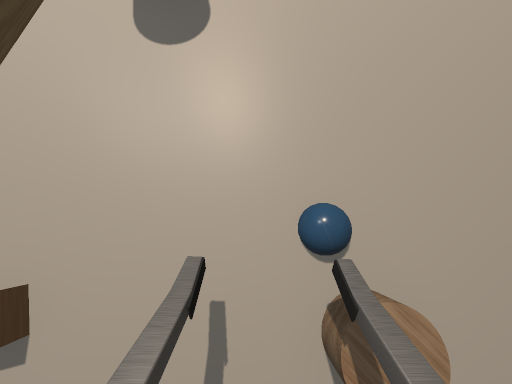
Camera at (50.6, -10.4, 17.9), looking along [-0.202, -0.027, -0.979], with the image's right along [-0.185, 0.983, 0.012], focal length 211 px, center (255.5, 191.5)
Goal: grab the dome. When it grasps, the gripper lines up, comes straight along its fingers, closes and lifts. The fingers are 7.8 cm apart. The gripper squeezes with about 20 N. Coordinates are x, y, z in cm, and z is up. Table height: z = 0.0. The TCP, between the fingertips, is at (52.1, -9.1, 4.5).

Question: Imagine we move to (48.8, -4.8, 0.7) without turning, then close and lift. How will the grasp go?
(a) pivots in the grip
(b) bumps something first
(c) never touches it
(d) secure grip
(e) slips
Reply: d

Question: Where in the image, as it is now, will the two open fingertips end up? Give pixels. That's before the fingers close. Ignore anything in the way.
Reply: (277, 225) and (373, 227)

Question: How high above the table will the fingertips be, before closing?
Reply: 0.7 cm

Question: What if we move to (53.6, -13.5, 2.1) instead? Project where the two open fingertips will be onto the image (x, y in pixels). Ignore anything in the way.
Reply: (147, 269) and (257, 271)
